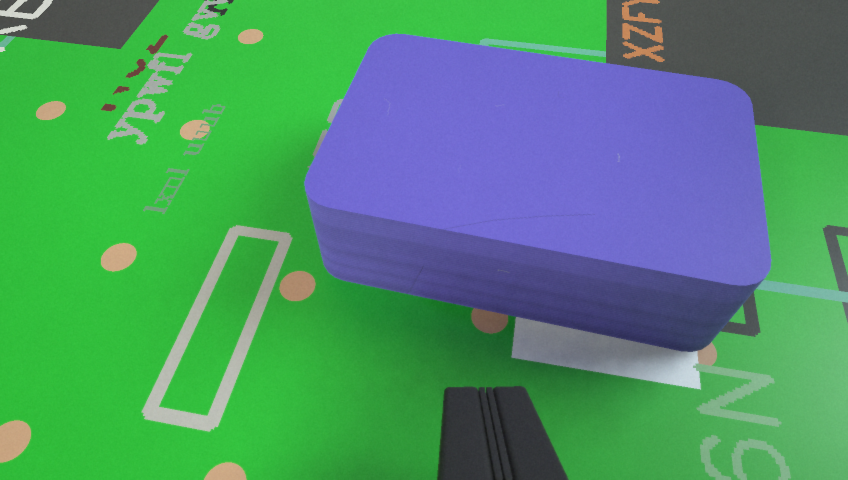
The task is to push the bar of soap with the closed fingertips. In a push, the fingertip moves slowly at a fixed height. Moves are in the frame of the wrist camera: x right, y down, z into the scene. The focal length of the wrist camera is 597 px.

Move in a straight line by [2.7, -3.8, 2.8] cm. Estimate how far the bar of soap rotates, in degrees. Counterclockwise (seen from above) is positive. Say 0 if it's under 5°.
24

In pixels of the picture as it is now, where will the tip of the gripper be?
[596, 214]

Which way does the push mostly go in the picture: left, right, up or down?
up

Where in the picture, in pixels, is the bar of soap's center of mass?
[531, 179]
